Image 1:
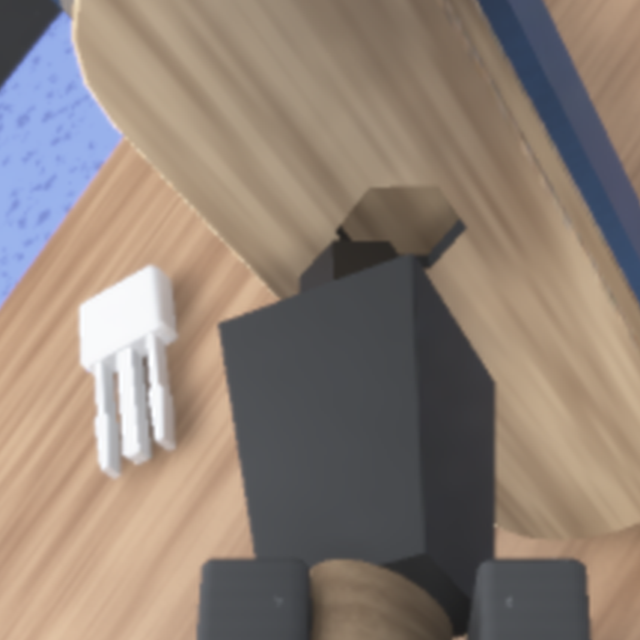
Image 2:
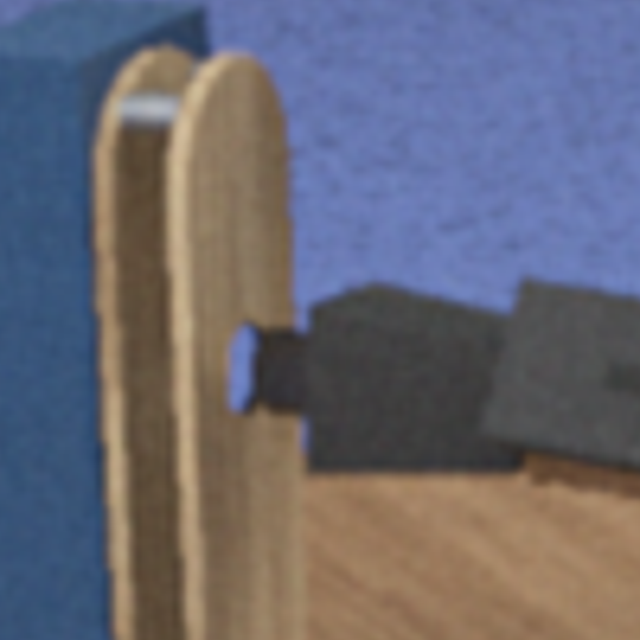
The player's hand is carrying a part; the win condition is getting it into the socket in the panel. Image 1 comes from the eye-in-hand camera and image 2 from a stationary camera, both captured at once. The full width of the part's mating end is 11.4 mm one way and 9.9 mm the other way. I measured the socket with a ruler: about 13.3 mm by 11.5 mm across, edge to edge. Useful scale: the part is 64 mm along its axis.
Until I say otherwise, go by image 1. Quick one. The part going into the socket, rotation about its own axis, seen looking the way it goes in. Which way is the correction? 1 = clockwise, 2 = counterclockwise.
2
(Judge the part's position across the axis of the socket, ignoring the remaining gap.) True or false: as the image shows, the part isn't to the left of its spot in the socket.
False
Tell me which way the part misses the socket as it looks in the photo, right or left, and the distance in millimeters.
Left, 4.7 millimeters
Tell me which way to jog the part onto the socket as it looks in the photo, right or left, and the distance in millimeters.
Right, 4.7 millimeters
